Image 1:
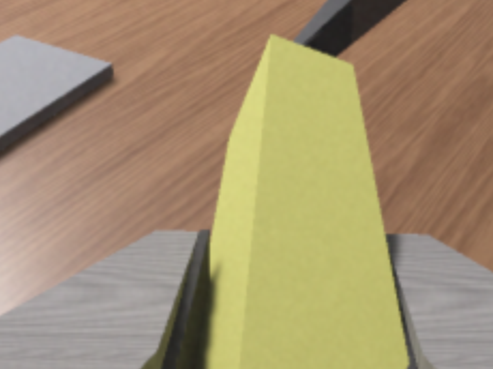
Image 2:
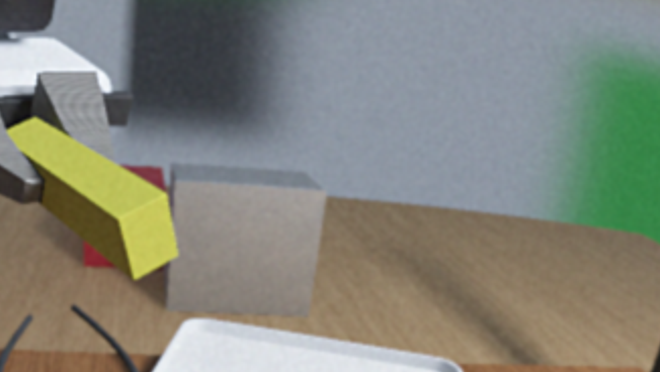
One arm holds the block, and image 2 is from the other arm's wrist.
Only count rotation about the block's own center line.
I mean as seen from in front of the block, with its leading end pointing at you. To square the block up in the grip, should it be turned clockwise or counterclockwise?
clockwise
